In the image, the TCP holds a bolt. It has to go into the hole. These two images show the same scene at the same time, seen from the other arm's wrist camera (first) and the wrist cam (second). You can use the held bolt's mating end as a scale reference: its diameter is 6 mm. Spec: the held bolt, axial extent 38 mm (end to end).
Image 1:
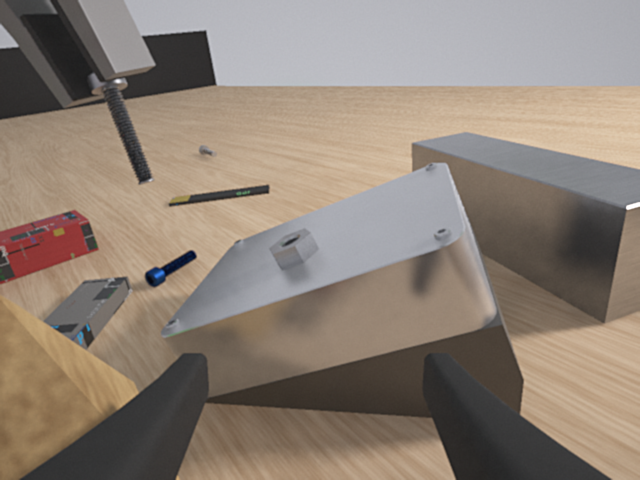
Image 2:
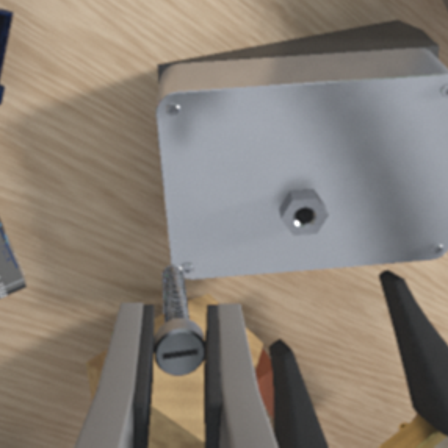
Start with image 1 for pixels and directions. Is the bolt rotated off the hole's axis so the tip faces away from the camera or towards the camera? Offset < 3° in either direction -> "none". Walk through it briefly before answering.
If it were straight, the bolt would be seen about 88° from end-on
It's seen about 94° from end-on
Its tail end leans 94 - 88 = 6° away from the camera, so its tip points towards the camera
=> Towards
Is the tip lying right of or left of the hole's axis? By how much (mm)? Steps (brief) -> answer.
Tip at (146, 182), hole at (289, 240)
Gap along the axis ≈ 35.4 mm
Pushed straight in, it lands at (199, 266)
Its miss has a component of 90.5 px left
Scale that way ≈ 2.92 px/mm
Offset = 90.5 / 2.92 = 31.0 mm
=> 31.0 mm left
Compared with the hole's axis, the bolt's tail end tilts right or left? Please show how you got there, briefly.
Tip at (146, 182)
30 mm back along its center line: (113, 96)
If it were straight, that would be at (95, 100)
The difference has a component of 16.2 px right
At about 3.13 px/mm, that's 16.2 / 3.13 = 5.2 mm
Its tail end leans asin(5.2 / 30) = 10° that way, so its tip points left
=> Right
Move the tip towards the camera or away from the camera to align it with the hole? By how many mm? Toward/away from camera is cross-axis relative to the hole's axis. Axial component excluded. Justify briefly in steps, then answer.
Image 1: tip at (146, 182), hole at (289, 240)
Image 2: tip at (172, 274), hole at (304, 217)
Let g be the gap along the axis, d the offset away from image 1's camera, and s the offset to the right in image 1
s ≈ -31.0 mm
In image 1 it looks 41.0 mm out along the axis: 0.96 g + 0.28 d + 0.03 s = 41.0
In image 2 it looks 5.9 mm out along the axis: 0.56 g - 0.78 d - 0.27 s = 5.9
Solving: g = 35.4 mm, d = 28.5 mm
=> 28.5 mm towards
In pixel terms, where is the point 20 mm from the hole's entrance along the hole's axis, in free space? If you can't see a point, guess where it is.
(260, 185)
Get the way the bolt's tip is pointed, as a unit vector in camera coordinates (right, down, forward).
[0.31, 0.94, 0.17]
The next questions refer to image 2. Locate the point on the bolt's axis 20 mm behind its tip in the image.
(176, 312)
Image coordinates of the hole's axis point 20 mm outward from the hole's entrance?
(314, 254)
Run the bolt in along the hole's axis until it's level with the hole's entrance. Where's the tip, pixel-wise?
(176, 204)
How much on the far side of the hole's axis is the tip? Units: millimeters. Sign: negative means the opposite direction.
-10.6
